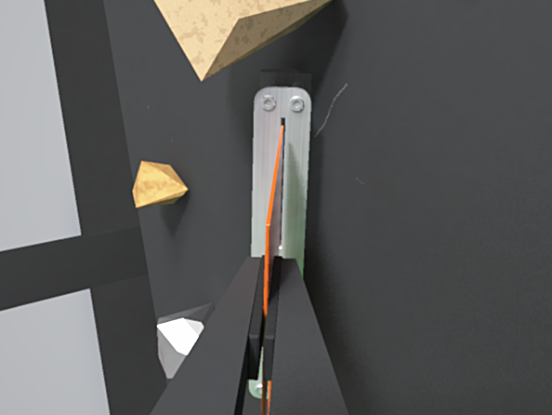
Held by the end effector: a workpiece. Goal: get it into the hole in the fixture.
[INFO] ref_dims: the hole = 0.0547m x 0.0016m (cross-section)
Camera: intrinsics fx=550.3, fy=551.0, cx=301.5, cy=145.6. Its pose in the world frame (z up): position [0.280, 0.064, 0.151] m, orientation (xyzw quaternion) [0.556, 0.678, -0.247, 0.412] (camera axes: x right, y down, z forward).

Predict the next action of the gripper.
It's lined up and straight, so push it straight in.

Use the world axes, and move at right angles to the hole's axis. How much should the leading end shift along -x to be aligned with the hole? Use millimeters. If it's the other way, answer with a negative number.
0.0

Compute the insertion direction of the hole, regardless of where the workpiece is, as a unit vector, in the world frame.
[0.00, -0.83, -0.55]

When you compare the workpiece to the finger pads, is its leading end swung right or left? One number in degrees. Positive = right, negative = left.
0

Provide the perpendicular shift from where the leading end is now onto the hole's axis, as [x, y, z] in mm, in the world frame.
[0.0, 0.0, 0.0]

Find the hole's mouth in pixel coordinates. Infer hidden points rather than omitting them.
(281, 185)

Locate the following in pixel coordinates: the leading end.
(280, 194)

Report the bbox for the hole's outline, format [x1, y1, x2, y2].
[277, 120, 285, 246]

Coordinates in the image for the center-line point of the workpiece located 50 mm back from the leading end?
(273, 257)

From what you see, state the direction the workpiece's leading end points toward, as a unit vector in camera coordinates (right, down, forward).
[0.00, -0.29, 0.96]

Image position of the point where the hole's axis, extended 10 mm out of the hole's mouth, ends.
(280, 194)

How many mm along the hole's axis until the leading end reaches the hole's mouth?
10.0 mm

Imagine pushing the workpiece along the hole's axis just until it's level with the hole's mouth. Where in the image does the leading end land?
(281, 185)
